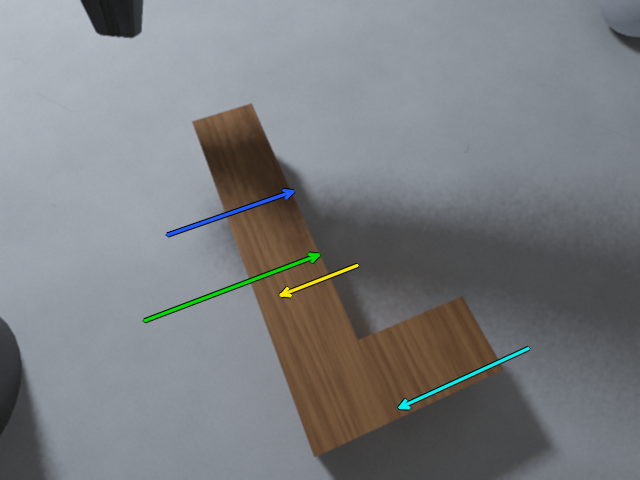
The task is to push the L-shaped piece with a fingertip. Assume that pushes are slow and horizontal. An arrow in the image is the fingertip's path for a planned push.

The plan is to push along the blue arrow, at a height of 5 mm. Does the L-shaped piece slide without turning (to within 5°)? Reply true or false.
false
